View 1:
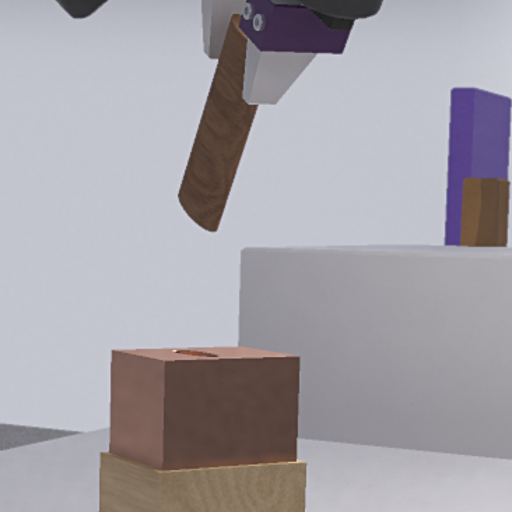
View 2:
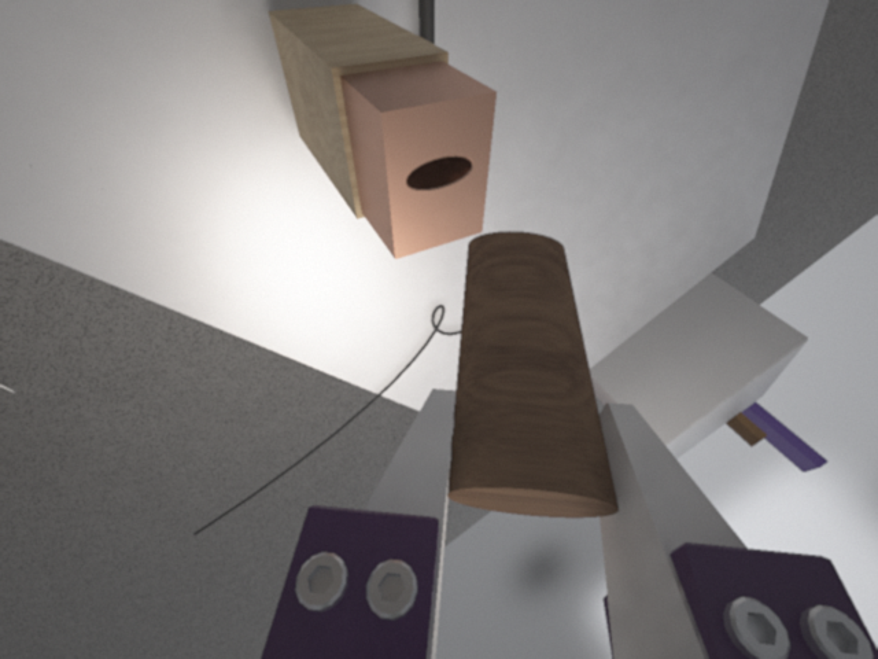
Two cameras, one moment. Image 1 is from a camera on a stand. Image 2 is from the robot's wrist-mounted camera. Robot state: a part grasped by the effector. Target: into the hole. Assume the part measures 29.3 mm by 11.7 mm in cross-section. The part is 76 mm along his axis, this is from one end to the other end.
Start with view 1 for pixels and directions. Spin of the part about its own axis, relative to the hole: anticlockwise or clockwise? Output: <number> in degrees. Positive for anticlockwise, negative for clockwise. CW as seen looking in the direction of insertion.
0
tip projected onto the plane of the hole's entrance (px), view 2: (431, 169)
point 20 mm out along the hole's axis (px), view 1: (196, 303)
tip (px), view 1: (197, 210)
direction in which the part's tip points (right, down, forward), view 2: [0.09, -0.72, 0.69]
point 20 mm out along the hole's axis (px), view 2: (466, 197)
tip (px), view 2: (515, 247)
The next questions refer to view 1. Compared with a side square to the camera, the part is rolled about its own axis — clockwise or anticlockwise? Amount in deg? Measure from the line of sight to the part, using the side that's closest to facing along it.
anticlockwise, 34°
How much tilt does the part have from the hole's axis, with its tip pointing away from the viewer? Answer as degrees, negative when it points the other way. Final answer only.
31
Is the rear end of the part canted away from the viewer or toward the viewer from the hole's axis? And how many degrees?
toward, 31°
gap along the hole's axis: 56 mm
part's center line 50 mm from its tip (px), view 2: (524, 380)
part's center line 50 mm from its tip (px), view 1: (233, 97)
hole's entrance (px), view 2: (440, 173)
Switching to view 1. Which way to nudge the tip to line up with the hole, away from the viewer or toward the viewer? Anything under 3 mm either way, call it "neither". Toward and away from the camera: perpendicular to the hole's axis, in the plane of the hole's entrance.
away
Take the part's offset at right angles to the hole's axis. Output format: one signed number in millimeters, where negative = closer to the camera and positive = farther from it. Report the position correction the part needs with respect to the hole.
5
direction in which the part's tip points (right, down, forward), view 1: [-0.24, 0.77, 0.60]
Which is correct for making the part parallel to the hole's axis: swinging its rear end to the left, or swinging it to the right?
left
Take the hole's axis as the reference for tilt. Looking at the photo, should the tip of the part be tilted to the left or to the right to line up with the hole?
To the right.
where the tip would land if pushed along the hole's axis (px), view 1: (194, 354)
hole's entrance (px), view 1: (195, 353)
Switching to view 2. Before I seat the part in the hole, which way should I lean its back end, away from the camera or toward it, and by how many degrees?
Away from the camera, by 26 degrees.
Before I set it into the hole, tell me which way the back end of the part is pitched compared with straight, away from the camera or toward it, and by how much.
Toward the camera by 26°
